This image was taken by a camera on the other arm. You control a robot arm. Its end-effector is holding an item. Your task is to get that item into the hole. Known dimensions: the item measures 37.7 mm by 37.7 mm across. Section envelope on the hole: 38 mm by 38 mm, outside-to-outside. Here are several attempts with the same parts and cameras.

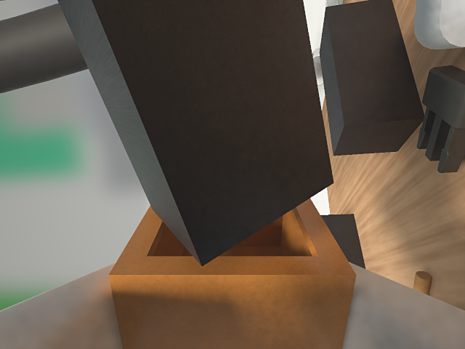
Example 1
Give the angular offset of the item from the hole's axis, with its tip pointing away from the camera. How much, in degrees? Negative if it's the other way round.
1
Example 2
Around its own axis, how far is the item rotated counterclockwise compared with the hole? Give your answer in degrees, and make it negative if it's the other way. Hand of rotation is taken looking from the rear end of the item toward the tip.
31

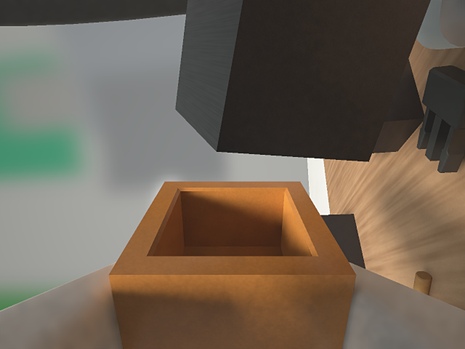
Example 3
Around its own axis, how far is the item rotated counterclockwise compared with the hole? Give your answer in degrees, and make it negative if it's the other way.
22

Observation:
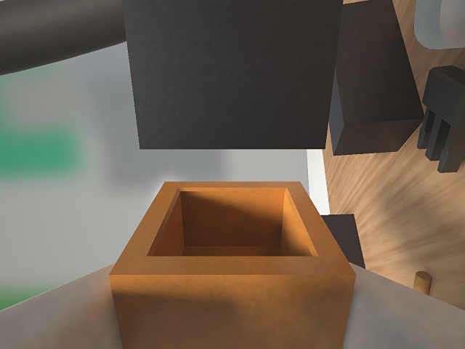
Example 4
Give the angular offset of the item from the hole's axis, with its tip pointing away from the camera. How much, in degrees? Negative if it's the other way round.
0
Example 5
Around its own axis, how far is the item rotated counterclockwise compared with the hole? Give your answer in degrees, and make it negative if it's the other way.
0

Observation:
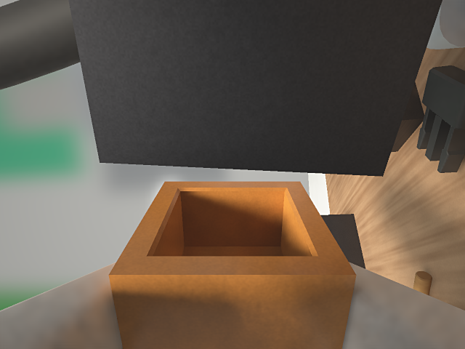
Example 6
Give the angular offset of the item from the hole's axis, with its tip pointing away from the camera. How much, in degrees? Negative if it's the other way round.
7
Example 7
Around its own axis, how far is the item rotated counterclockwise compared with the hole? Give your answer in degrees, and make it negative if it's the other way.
-1

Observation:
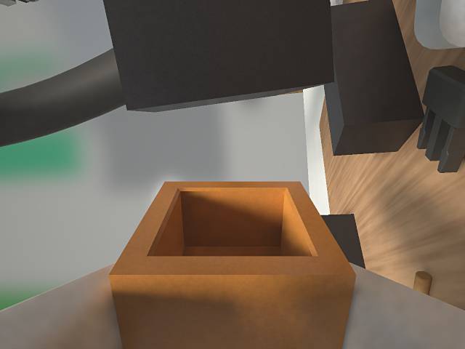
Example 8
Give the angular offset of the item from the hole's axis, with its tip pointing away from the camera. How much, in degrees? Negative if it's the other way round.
-8
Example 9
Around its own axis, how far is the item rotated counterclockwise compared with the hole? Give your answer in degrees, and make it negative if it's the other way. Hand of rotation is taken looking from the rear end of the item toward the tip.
9

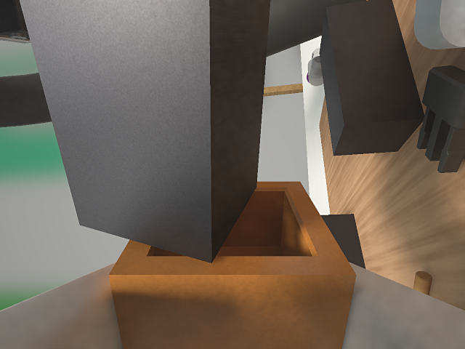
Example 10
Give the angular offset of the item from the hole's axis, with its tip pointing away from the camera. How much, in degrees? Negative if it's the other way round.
6
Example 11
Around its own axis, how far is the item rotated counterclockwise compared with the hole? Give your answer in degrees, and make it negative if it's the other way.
-20

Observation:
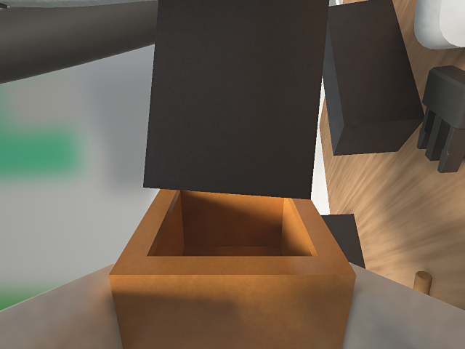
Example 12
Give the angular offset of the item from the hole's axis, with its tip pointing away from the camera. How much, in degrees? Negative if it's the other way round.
-20
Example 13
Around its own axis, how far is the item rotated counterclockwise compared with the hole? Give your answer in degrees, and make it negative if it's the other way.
10
